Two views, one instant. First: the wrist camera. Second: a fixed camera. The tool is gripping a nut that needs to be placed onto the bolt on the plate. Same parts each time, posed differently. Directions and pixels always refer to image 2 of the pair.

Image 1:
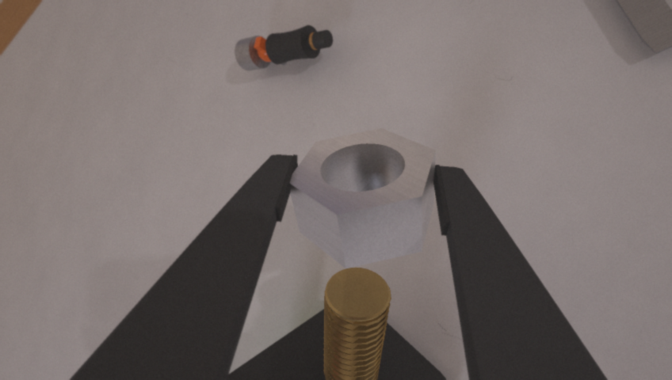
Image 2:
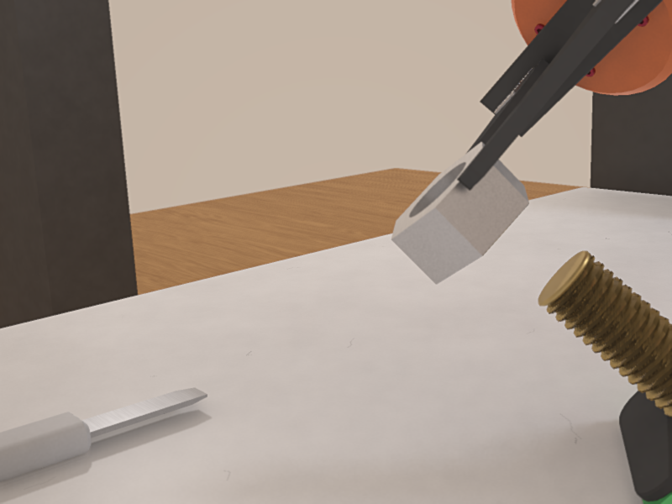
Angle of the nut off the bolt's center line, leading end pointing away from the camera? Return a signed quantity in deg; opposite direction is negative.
7
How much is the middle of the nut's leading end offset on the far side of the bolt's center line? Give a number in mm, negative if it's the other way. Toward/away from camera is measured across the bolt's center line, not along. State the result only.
-2.7

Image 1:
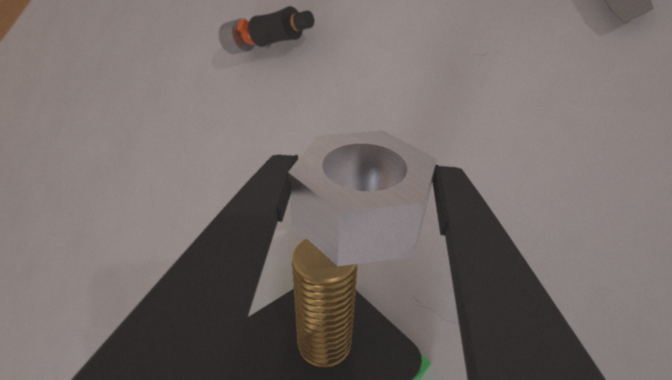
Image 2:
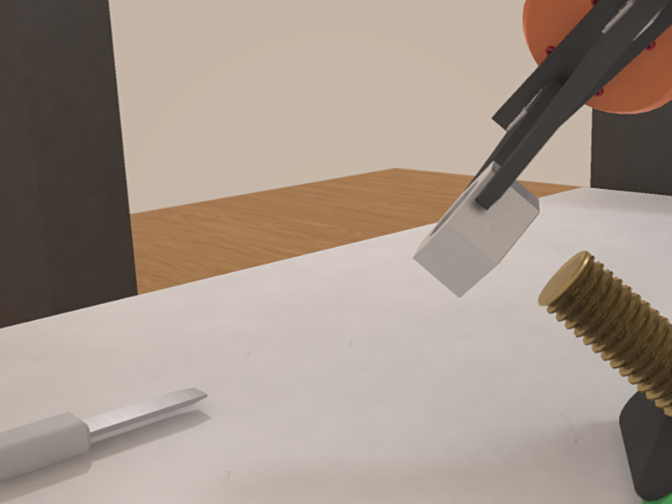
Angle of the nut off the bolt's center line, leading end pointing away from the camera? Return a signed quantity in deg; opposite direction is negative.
0
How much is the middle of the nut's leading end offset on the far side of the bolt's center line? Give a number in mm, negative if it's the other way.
9.9
